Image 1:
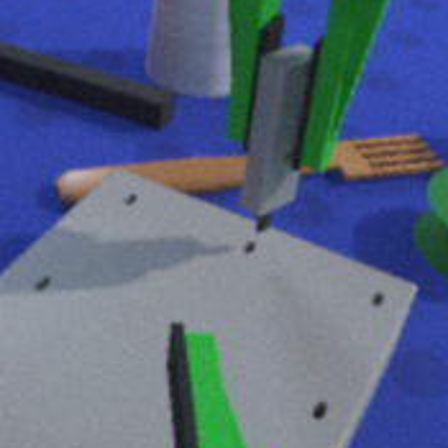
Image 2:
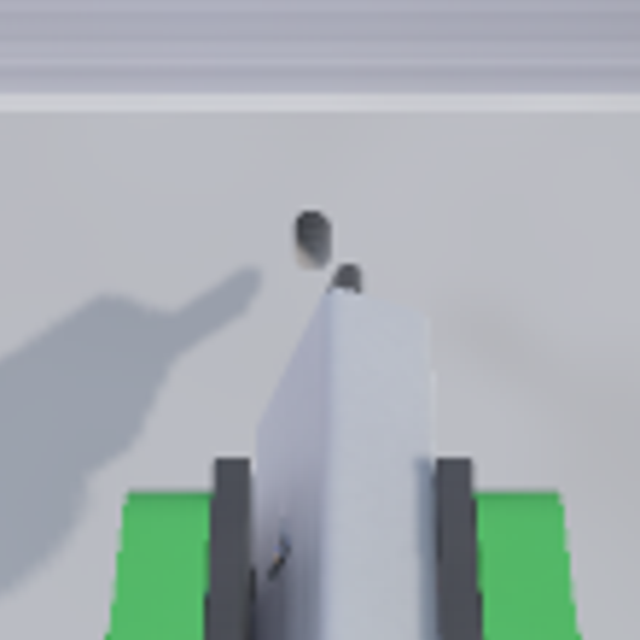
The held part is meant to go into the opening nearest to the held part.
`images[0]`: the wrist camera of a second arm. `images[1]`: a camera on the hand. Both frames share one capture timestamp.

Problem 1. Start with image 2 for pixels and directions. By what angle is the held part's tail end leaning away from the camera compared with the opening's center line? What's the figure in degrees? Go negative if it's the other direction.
0
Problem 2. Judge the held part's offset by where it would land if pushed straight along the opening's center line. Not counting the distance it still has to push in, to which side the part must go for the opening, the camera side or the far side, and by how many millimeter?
To the far side, 1.1 mm.
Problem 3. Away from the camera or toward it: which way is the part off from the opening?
toward
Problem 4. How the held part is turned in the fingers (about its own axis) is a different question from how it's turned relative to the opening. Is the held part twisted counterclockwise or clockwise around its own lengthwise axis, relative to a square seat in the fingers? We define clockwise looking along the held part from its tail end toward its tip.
Clockwise
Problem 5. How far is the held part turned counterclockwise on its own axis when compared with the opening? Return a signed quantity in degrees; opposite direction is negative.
-21
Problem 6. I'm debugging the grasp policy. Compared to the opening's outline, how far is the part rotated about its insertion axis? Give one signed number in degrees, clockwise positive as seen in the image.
21°
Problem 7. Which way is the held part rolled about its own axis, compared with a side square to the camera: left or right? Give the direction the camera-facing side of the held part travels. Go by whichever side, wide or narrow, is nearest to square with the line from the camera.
Right
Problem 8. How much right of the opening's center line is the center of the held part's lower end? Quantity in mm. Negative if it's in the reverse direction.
1.8
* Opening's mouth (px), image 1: (249, 247)
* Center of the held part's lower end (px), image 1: (261, 228)
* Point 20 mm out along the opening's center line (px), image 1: (262, 177)
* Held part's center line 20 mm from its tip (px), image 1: (275, 156)
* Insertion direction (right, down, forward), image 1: [-0.02, 0.78, 0.63]
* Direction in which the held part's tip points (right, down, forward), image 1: [-0.02, 0.78, 0.63]
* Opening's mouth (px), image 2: (312, 241)
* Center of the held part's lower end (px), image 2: (341, 288)
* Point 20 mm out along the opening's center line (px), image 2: (308, 474)
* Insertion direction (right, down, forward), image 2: [0.00, -0.61, 0.79]
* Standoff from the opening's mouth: 5.7 mm
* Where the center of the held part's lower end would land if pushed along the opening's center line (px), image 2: (341, 227)
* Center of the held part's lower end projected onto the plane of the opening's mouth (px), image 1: (258, 247)
